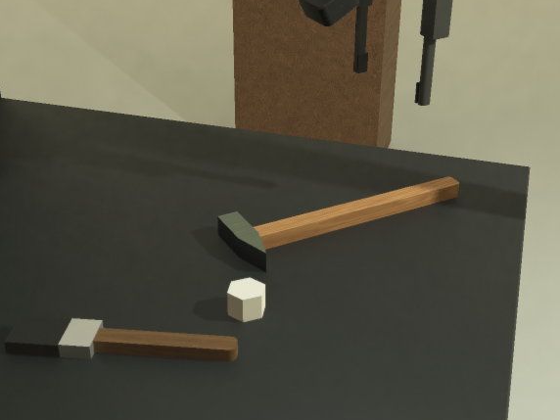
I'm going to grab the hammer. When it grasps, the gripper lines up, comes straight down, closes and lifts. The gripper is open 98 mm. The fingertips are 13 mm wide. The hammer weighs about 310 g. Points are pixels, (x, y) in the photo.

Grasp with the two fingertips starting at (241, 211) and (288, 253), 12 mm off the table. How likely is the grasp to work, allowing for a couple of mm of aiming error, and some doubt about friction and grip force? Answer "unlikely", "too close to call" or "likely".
likely
